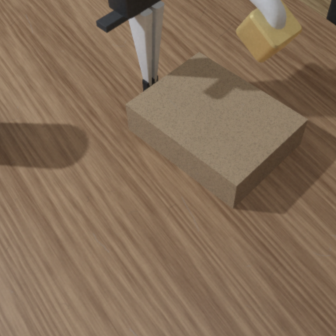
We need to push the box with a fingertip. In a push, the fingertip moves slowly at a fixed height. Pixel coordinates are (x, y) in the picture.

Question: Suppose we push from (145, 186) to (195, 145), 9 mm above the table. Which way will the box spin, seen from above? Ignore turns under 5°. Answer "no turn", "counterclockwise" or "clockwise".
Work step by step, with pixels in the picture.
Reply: In the picture, it goes mostly right.
The center of mass is at (214, 124). Projected to the push's height, it's at (214, 130).
The push's line passes through the center of mass.
Pushing right, through the center of mass, slides it with almost no turn.
Answer: no turn
